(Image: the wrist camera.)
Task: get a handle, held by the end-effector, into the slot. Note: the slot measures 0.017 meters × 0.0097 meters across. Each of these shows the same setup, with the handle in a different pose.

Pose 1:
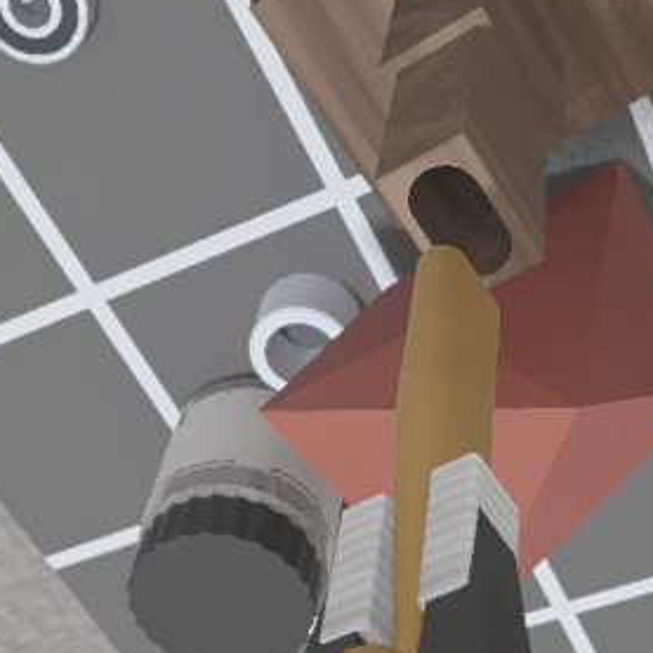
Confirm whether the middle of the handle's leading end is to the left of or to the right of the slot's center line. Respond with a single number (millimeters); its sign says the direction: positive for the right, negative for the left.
+0.7
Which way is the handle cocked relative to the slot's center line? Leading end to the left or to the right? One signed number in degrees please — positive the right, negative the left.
0
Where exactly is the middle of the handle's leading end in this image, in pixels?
(460, 275)
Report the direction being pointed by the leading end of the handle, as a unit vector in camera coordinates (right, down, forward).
[0.10, -0.64, 0.76]

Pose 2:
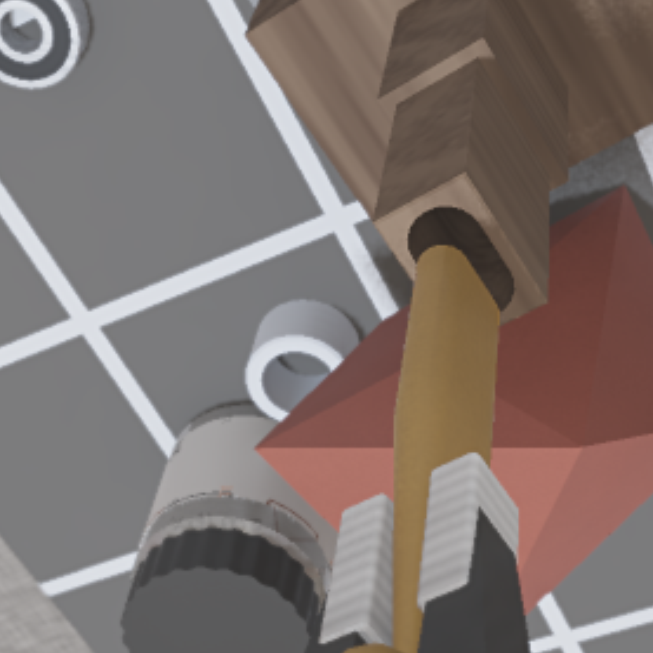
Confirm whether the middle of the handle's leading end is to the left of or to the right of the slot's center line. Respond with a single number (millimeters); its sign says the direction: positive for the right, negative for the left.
0.0
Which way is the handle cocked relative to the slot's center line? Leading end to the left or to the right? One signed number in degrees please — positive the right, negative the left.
0
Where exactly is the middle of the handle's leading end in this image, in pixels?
(460, 275)
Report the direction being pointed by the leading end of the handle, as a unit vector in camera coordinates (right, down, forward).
[0.10, -0.64, 0.76]

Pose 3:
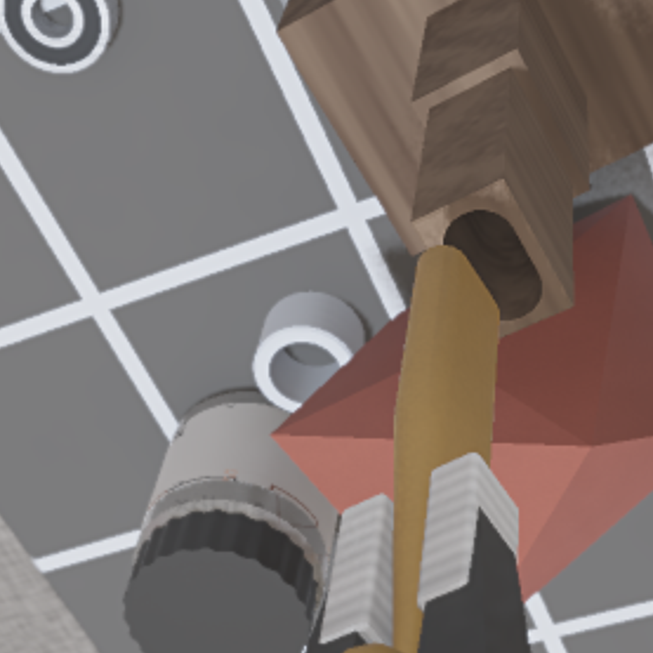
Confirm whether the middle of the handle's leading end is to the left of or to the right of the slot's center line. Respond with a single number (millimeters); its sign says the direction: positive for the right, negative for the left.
-4.1
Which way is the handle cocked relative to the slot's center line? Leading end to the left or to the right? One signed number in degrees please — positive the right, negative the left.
0
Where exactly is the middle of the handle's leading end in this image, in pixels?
(460, 275)
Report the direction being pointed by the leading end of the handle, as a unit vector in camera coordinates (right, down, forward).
[0.10, -0.64, 0.76]

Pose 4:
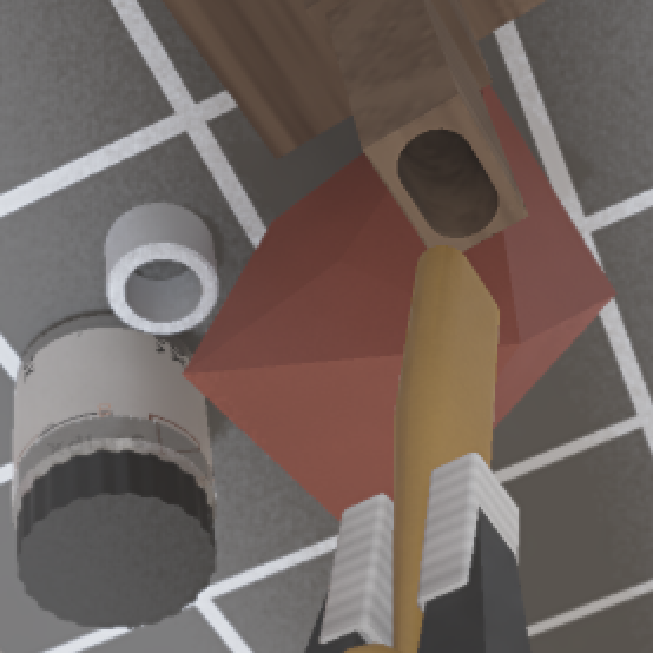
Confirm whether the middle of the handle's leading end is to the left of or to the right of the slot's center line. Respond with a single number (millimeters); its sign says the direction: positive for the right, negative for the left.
-2.1
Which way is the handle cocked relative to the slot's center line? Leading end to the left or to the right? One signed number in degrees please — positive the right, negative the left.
+12
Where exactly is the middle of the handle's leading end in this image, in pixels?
(460, 275)
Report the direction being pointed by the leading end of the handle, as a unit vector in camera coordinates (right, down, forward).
[0.10, -0.64, 0.76]

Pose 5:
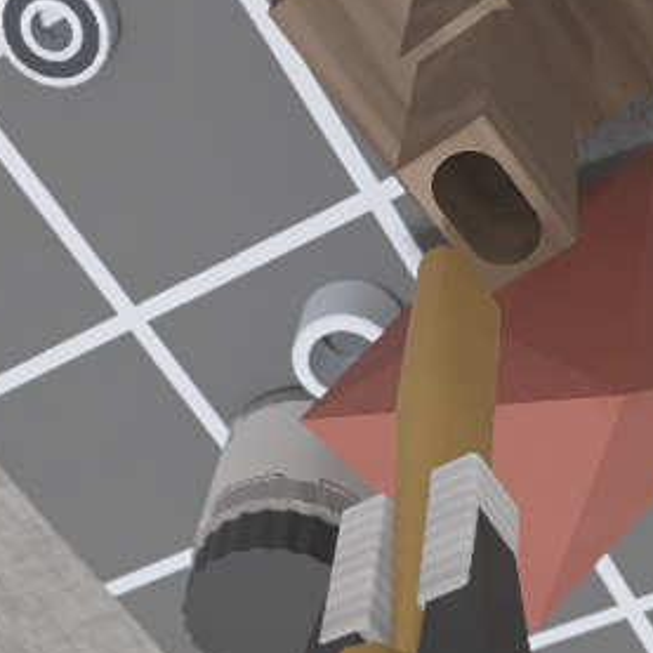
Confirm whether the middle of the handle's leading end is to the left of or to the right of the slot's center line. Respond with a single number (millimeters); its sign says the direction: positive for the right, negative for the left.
-2.3
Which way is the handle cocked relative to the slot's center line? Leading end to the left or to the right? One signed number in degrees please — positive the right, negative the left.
0
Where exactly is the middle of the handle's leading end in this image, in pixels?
(461, 277)
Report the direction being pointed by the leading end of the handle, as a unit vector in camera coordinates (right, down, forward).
[0.10, -0.64, 0.76]

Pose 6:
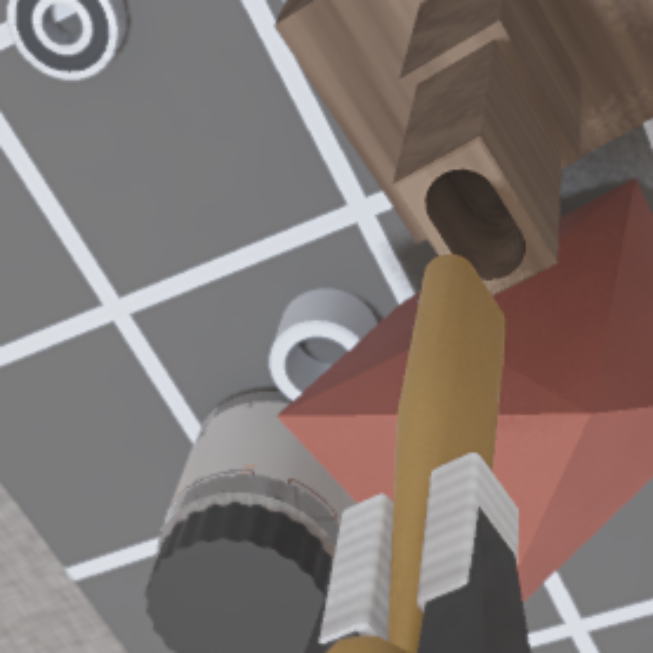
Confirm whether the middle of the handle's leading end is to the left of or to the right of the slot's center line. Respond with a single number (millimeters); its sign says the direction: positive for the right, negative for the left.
0.0
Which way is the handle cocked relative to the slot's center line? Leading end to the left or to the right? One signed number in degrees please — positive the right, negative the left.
0
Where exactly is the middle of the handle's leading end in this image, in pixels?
(467, 285)
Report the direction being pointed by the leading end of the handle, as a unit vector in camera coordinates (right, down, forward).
[0.12, -0.62, 0.78]

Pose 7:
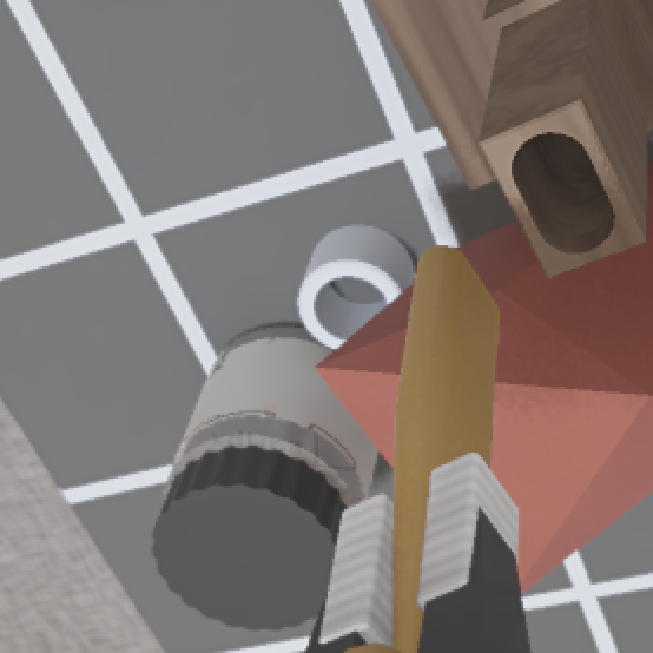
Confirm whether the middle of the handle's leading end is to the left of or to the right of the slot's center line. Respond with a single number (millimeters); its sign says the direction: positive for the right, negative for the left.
-11.2
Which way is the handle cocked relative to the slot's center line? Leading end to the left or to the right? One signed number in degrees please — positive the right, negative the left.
-3
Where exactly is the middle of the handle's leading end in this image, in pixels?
(460, 275)
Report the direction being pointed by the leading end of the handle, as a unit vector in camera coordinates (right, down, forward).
[0.10, -0.64, 0.76]
